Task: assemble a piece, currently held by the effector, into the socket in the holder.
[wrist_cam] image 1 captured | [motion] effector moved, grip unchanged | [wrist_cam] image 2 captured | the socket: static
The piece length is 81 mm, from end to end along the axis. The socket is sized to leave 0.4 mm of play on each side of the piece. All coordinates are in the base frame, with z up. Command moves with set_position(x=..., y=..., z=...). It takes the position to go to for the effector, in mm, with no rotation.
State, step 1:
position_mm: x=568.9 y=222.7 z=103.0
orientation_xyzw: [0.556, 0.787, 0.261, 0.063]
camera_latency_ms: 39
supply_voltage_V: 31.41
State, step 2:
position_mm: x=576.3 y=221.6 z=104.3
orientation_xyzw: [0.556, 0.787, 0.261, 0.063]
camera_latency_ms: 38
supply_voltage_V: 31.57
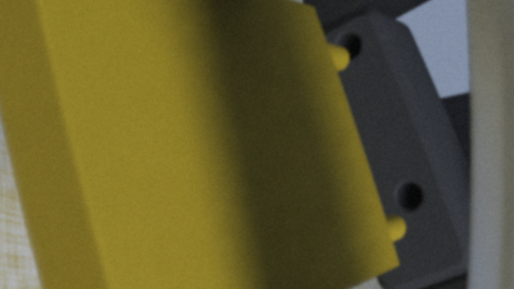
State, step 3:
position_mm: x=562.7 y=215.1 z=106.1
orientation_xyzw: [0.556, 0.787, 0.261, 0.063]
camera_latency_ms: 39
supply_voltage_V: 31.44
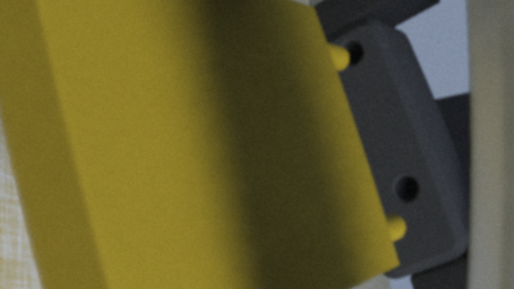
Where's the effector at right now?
x=562.7 y=215.1 z=106.1

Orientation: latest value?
[0.556, 0.787, 0.261, 0.063]
